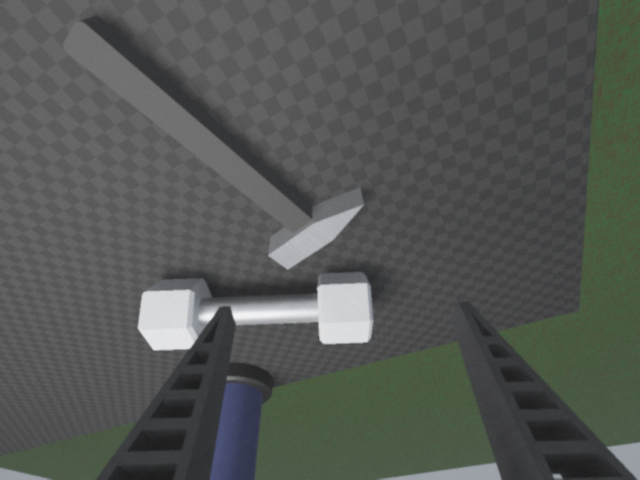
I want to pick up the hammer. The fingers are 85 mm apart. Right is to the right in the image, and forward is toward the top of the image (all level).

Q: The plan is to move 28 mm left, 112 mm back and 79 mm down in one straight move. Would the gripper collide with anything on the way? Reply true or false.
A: true

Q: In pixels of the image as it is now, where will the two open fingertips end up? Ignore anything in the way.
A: (239, 315) and (347, 313)

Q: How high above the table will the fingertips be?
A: 43 mm

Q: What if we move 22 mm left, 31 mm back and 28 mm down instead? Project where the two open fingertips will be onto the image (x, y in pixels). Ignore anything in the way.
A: (211, 305) and (377, 302)

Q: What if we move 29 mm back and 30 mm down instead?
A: (253, 298) and (419, 295)
